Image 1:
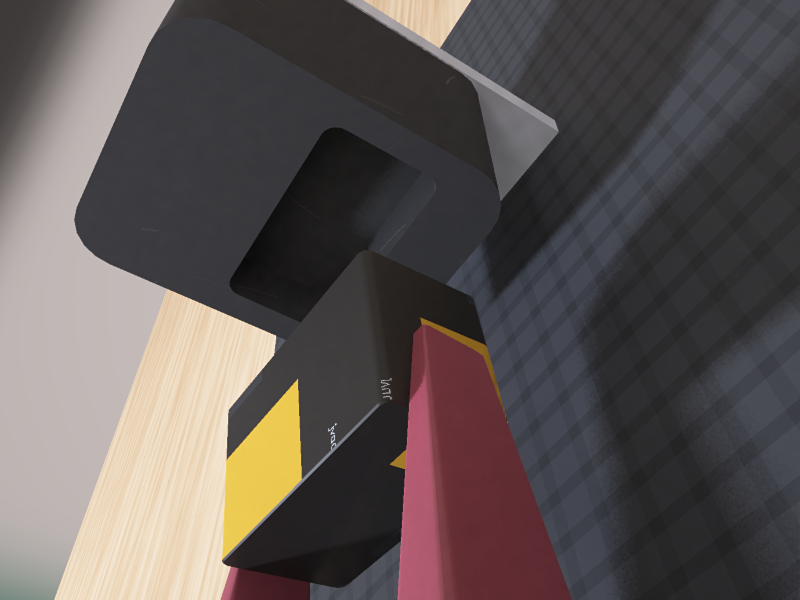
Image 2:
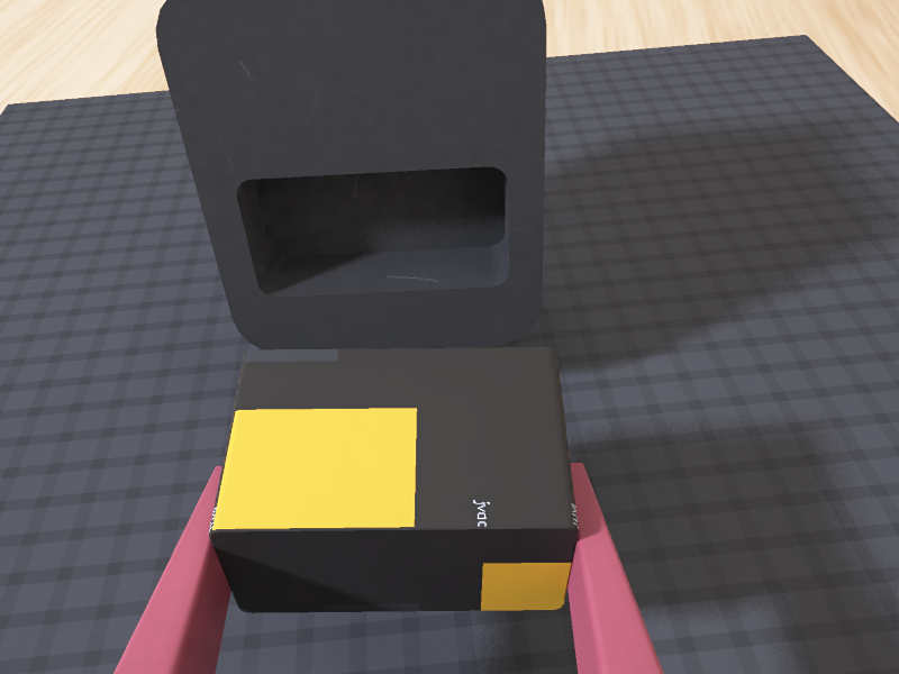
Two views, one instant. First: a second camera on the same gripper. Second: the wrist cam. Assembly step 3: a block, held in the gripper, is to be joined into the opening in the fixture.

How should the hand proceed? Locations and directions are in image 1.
Swing the block's rear end 6.5° left and 3.8° to the near side, pivoting on its leading end. Turn it 2.8° counterclockwise, as seen from its rear end. Move the block 4.3 mm left and 3.6 mm to the far side. Then guide it straight in.
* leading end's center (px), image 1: (345, 358)
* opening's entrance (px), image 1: (328, 238)
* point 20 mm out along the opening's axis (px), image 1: (321, 307)
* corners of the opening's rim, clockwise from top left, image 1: (329, 120), (442, 183), (326, 333), (224, 288)
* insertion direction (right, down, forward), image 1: [-0.02, -0.64, 0.77]
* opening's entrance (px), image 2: (377, 235)
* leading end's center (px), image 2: (403, 396)
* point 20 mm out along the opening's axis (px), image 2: (370, 312)
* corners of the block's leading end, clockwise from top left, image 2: (242, 348), (557, 345), (545, 438), (267, 441)
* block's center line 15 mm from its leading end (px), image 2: (400, 493)
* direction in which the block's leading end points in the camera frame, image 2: [-0.01, -0.74, 0.67]
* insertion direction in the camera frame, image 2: [-0.01, -0.64, 0.76]
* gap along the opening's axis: 35.6 mm
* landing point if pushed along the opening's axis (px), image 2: (410, 245)
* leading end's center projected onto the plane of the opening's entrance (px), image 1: (352, 224)
